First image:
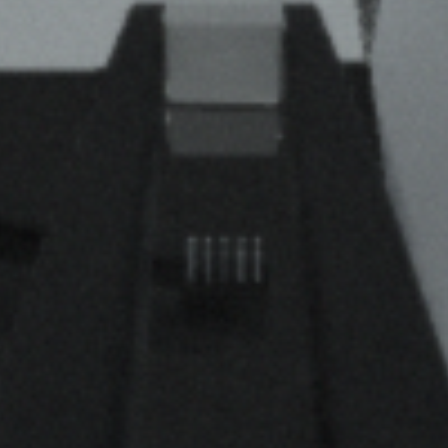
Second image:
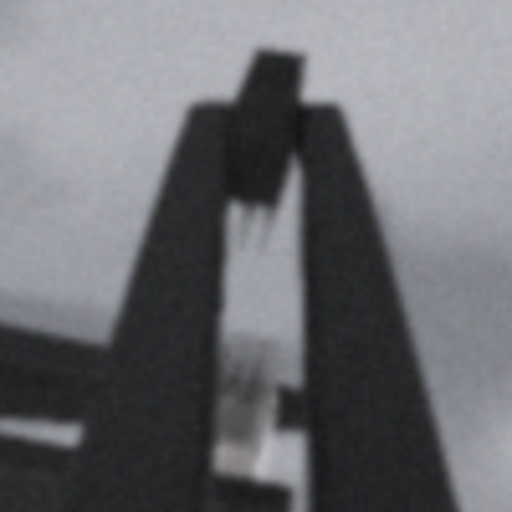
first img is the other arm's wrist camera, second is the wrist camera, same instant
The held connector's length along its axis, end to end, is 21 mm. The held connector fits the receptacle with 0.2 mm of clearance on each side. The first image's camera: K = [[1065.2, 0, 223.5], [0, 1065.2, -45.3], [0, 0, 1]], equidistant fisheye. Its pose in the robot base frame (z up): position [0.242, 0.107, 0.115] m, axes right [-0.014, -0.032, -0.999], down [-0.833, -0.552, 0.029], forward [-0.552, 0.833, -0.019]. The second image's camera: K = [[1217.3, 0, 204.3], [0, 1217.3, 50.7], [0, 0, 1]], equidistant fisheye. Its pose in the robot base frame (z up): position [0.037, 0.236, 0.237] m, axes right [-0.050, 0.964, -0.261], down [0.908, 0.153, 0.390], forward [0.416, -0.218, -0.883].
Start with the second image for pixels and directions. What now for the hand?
It's lined up and straight, so guide it straight in.
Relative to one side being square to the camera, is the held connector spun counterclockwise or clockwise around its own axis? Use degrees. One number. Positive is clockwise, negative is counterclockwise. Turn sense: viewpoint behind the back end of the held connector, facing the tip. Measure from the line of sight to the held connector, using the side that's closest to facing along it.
8
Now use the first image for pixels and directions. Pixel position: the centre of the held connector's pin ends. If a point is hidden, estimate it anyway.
(224, 245)
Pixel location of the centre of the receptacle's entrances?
(224, 137)
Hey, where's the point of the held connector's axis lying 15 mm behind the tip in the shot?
(224, 305)
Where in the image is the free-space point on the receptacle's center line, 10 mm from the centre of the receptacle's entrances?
(224, 187)
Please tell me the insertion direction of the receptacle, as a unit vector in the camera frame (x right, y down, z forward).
[0.00, -0.83, -0.55]
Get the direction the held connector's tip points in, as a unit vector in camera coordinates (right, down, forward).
[0.00, -0.83, -0.55]
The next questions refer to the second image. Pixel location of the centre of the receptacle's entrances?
(246, 369)
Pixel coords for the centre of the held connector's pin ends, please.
(259, 226)
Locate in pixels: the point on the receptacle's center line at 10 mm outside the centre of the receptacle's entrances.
(252, 310)
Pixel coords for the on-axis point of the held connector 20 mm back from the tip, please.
(271, 81)
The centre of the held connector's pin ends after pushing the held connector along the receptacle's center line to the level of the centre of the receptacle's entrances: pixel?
(246, 369)
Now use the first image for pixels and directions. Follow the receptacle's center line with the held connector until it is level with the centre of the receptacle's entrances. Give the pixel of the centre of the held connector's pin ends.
(224, 137)
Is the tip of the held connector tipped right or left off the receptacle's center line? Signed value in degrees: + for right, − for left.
0
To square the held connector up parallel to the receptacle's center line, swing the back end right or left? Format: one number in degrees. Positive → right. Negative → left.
0
